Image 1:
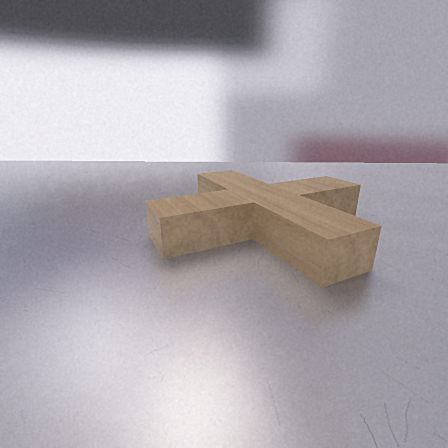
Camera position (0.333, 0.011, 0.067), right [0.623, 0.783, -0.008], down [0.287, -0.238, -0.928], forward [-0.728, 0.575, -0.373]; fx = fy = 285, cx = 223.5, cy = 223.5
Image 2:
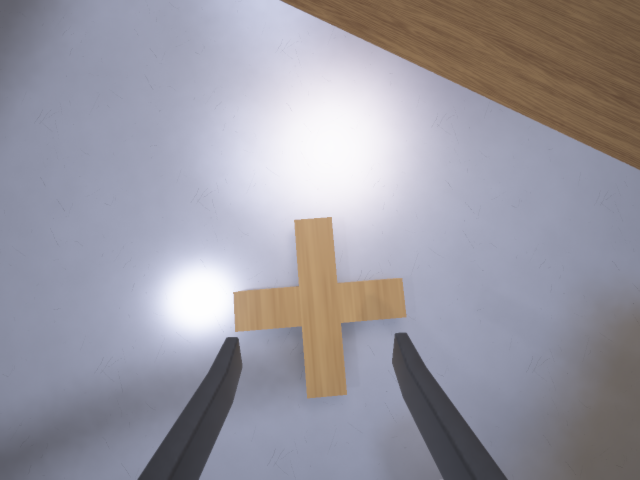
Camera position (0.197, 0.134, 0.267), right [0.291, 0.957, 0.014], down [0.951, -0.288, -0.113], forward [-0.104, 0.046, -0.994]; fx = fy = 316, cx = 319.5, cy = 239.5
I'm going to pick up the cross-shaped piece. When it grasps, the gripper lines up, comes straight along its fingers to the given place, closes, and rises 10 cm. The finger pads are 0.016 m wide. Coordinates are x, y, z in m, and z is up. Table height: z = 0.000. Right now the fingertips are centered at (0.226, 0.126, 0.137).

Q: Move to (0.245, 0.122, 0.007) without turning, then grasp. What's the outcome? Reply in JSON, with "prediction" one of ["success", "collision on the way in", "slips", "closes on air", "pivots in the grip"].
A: {"prediction": "success"}

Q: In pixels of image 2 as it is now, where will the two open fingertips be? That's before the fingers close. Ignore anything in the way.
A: (281, 339) and (357, 337)

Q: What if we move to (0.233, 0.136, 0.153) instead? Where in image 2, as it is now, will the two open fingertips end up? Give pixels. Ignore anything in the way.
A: (262, 378) and (438, 373)

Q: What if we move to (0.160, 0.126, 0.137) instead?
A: (199, 199) and (344, 196)

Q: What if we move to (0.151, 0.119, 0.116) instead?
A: (197, 194) and (322, 191)

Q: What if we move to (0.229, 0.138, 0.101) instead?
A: (282, 335) and (401, 332)
